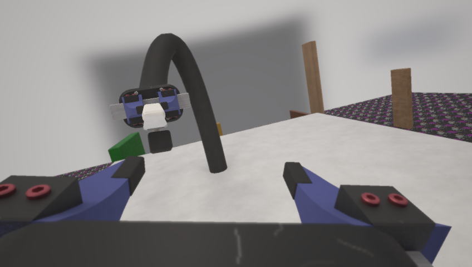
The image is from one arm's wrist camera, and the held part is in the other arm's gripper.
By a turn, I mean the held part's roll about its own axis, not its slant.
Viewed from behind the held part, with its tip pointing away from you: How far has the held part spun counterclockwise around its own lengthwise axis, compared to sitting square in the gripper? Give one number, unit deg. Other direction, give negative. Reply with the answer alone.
+3
